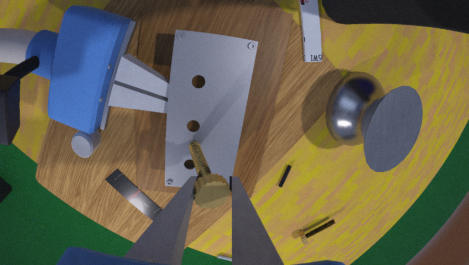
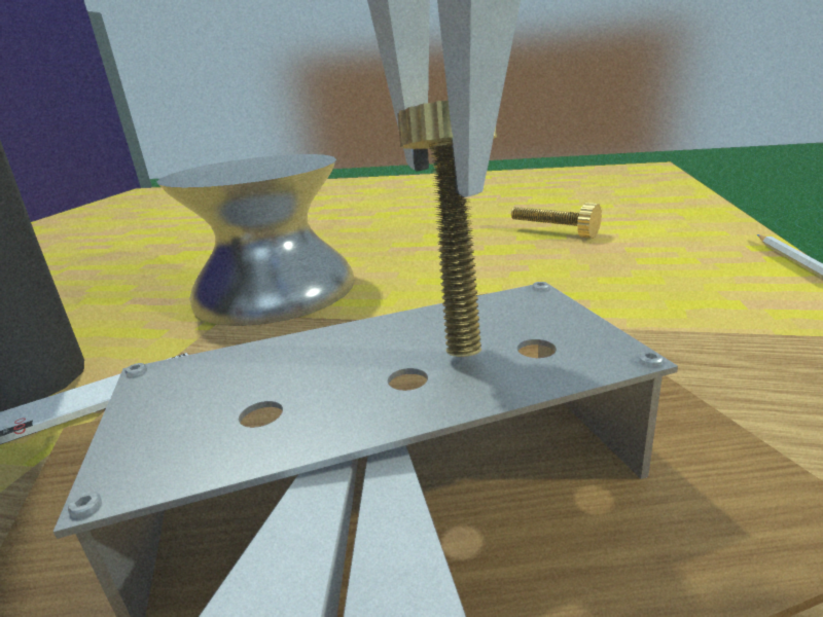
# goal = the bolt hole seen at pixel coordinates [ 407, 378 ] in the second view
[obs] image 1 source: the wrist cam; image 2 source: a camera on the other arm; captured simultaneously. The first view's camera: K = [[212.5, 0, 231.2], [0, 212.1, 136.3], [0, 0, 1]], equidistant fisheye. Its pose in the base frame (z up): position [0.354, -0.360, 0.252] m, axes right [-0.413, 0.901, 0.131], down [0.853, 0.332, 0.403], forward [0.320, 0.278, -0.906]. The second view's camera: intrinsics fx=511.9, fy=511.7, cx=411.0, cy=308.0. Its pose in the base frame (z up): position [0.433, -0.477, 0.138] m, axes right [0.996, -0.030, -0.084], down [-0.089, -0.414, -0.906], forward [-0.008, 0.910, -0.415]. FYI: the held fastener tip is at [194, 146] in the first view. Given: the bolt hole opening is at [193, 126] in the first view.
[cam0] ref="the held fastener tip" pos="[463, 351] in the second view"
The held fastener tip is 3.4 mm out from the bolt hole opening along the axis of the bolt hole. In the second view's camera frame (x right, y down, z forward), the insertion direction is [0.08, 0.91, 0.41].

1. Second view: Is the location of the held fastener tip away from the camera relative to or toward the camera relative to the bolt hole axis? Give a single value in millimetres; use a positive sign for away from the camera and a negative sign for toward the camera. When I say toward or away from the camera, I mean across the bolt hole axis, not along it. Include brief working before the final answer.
The second view: leading end at [463, 351], bolt hole at [407, 378]
The first view: leading end at [194, 146], bolt hole at [193, 126]
Let g be the gap along the axis, d the offset away from the second view's camera, and s the offset to the right in the second view
s ≈ 18.7 mm
In the second view it looks 6.9 mm out along the axis: 0.85 g + 0.53 d - 0.04 s = 6.9
In the first view it looks 2.9 mm across the axis (right is positive): 0.95 d - 0.3 s = 2.9
Solving: g = 3.4 mm, d = 9.0 mm
Final answer: 9.0
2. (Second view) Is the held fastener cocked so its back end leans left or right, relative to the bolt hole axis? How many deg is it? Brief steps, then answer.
Leading end at [463, 351]
50 mm back along its center line: [452, 196]
If it were straight, that would be at [456, 200]
The difference has a component of 2.1 px left
At about 3.37 px/mm, that's 2.1 / 3.37 = 0.6 mm
Its back end leans asin(0.6 / 50) = 1° that way, so its leading end points right
Final answer: Left, 1°
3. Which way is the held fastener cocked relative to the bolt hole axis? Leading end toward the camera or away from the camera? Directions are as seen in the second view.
Toward
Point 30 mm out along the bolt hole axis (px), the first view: [192, 138]
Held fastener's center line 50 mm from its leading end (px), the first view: [205, 175]
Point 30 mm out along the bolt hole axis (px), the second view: [398, 291]
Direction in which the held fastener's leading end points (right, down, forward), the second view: [0.09, 0.97, 0.21]
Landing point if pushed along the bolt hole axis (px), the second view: [464, 360]
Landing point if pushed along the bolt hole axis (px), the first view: [194, 144]
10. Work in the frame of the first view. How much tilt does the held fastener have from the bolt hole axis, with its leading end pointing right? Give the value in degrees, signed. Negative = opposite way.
-12
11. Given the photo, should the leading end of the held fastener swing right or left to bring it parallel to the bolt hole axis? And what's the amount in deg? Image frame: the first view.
Right, 12°
